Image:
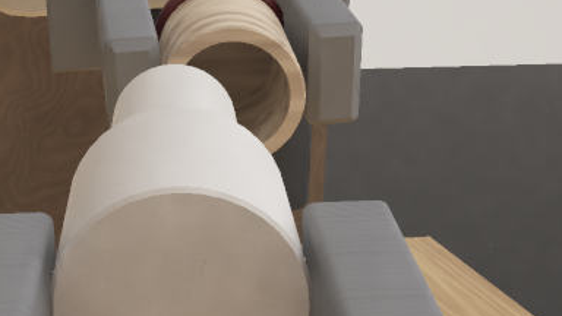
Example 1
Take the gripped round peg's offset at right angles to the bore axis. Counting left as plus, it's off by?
10.2 mm

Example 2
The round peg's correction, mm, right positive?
10.2 mm

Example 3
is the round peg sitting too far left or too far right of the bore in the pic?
too far left

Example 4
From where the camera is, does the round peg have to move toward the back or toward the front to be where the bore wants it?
back

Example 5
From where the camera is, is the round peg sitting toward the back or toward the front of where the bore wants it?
front

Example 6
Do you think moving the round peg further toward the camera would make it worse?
Yes
